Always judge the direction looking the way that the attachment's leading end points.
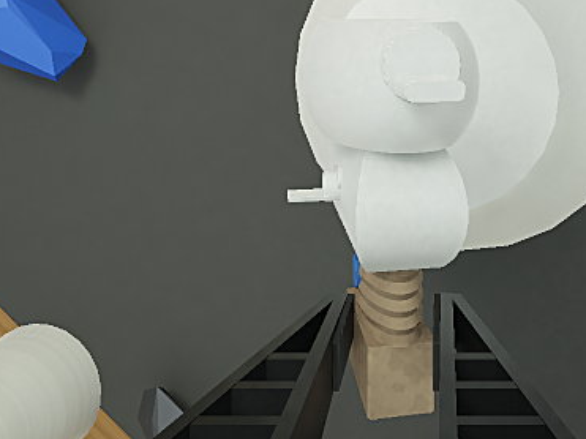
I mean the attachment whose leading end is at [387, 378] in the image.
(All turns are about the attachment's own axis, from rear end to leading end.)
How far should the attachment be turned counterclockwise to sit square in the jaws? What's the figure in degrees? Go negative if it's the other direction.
-13.3
